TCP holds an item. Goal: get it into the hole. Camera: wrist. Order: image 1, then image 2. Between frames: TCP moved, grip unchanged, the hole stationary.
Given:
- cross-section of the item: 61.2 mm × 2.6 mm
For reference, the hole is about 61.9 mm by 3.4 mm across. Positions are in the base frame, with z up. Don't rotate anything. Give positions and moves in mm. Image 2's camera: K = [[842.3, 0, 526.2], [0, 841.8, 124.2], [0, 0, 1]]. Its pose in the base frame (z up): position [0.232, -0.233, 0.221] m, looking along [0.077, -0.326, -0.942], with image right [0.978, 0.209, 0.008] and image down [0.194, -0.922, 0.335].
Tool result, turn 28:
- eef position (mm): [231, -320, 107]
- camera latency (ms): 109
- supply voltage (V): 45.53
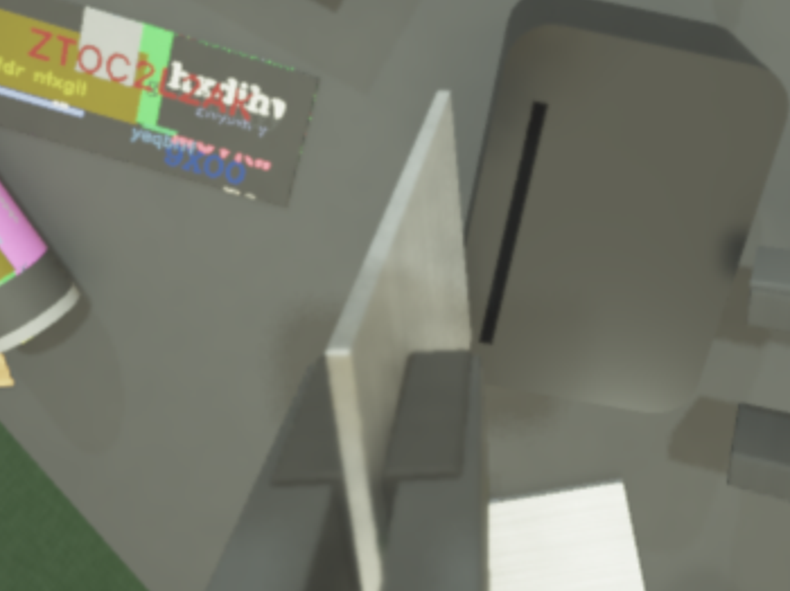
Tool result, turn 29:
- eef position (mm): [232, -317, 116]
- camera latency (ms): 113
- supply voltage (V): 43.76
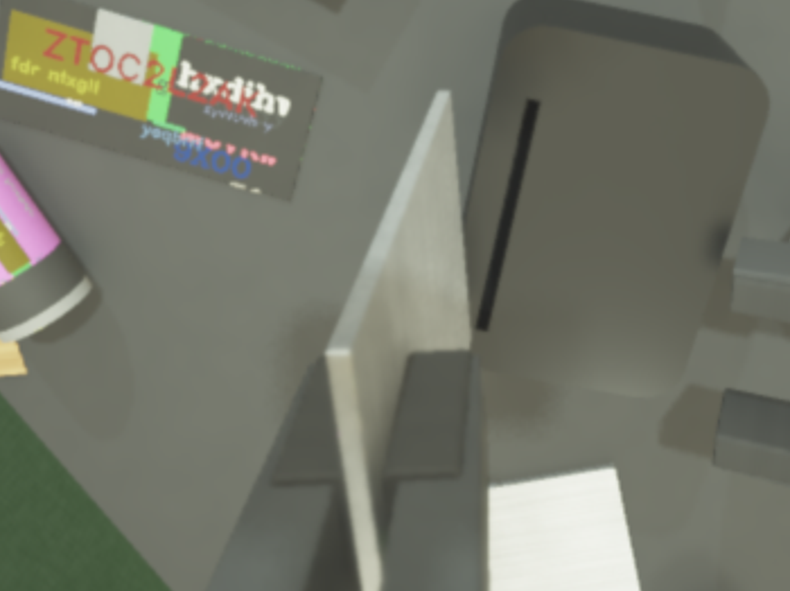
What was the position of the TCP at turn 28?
[231, -320, 107]

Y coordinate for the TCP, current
-317

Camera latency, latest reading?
113 ms

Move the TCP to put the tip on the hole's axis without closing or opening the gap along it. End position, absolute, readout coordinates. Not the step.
[244, -320, 116]
